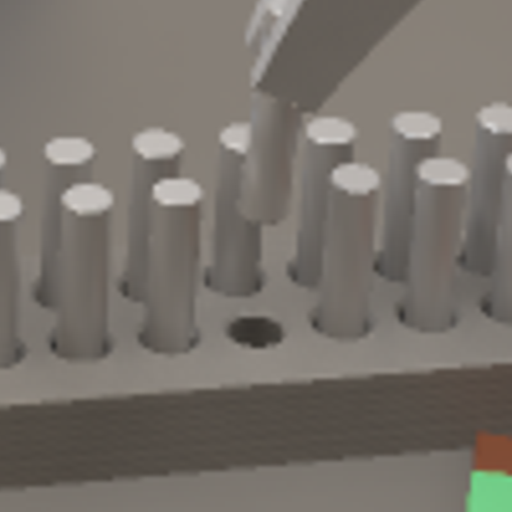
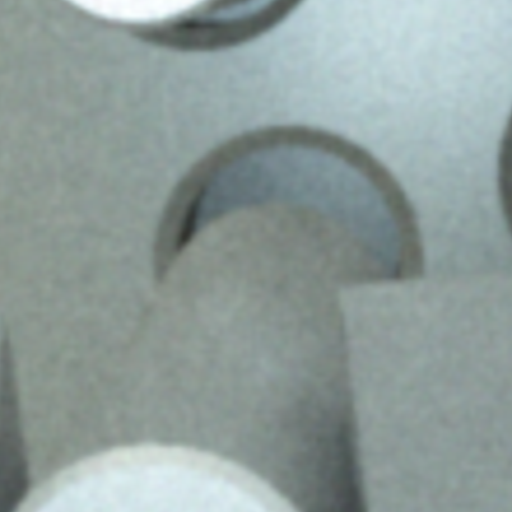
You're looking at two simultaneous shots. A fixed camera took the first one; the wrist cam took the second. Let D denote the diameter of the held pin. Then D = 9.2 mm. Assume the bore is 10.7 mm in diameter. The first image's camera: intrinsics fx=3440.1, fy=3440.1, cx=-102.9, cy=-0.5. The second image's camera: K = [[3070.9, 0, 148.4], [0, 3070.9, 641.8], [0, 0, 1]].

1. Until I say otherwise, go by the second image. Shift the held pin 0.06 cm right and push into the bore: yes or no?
No. That move goes the wrong way. Swing the held pin's tail end 3.3° up in the image, pivoting on its tip. Shift the held pin 0.06 cm left. Then guide it straight in.
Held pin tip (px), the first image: [262, 212]
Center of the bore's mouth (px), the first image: [255, 327]
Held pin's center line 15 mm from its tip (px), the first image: [272, 143]
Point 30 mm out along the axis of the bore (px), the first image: [266, 192]
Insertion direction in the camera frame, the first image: [-0.01, 0.87, 0.49]
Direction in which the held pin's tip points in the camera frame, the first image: [-0.07, 0.86, 0.51]
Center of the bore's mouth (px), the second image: [287, 261]
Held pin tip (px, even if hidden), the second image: [276, 318]
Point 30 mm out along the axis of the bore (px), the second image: [254, 340]
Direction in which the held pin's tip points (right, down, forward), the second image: [0.11, -0.27, 0.96]
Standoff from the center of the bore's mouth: 2.53 cm
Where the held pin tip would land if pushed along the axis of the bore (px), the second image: [300, 255]
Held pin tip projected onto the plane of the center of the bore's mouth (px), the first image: [254, 325]
